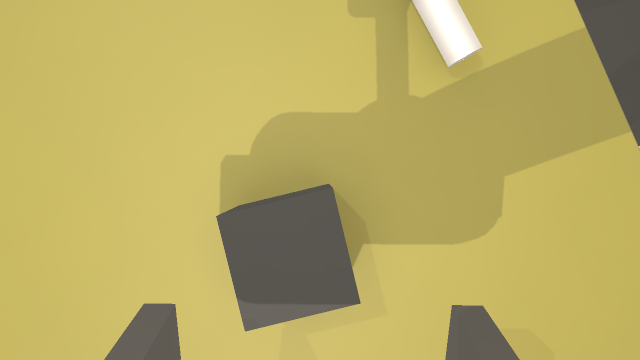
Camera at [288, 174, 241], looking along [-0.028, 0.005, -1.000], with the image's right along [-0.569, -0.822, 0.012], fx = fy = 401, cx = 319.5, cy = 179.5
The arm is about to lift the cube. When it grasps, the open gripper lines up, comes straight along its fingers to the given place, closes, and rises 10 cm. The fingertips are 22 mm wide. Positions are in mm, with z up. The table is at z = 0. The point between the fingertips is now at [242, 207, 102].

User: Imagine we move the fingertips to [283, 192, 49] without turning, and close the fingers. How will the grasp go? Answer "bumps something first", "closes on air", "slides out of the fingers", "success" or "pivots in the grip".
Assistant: success

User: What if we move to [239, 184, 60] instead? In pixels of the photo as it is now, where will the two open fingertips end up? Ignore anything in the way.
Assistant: [256, 269] and [460, 270]

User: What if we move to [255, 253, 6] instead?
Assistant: [157, 290] and [316, 290]

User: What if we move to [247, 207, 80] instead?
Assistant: [191, 297] and [422, 298]

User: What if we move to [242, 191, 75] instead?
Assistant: [233, 280] and [456, 281]

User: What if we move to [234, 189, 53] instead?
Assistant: [256, 279] and [453, 280]

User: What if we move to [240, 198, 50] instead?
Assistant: [233, 278] and [427, 279]
